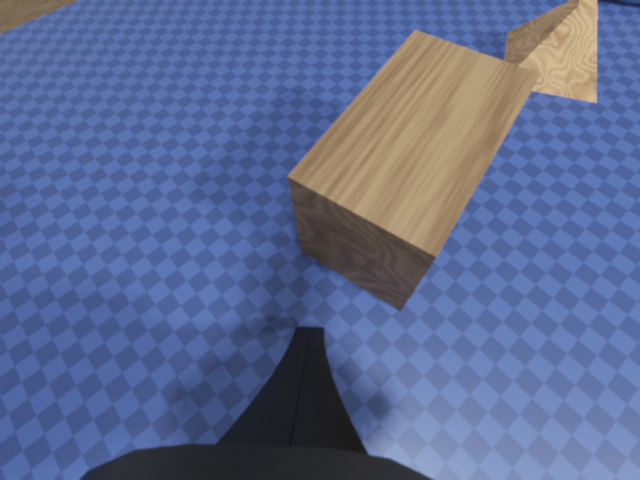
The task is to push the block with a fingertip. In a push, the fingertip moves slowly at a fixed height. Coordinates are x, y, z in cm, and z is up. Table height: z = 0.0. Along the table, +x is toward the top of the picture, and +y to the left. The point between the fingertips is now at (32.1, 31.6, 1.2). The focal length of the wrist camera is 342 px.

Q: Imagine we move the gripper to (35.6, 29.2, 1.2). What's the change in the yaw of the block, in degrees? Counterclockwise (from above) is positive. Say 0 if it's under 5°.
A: 0

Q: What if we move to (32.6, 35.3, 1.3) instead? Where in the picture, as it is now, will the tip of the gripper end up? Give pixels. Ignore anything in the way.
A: (228, 319)

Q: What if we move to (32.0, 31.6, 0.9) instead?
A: (310, 335)

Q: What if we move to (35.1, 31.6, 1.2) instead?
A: (311, 266)
